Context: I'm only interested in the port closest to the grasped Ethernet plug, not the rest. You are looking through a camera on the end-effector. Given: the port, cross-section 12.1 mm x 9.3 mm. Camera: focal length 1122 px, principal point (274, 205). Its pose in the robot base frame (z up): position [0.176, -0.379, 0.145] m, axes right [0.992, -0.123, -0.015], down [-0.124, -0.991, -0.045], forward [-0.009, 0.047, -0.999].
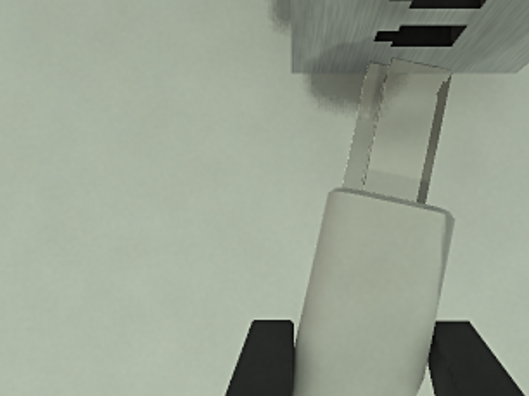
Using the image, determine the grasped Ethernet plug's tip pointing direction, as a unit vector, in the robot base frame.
[0.33, 0.94, -0.10]
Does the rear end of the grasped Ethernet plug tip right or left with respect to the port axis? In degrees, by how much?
left, 12°
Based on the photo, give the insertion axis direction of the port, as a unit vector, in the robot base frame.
[0.12, 0.99, 0.00]
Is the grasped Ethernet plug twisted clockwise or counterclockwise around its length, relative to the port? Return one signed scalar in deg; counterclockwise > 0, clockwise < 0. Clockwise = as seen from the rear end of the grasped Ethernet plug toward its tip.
0
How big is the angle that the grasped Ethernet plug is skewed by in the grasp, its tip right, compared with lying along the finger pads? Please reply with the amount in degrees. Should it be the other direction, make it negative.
+12
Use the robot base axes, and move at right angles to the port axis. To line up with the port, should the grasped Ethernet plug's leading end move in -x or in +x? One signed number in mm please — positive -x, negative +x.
-1.3
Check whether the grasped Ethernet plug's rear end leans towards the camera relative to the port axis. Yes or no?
yes
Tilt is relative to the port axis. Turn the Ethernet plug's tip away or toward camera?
toward
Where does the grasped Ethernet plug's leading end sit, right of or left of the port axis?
left
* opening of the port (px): (427, 36)
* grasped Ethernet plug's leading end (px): (416, 76)
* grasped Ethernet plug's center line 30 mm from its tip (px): (360, 342)
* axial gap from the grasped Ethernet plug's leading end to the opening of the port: 4.5 mm
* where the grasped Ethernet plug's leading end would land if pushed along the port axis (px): (415, 36)
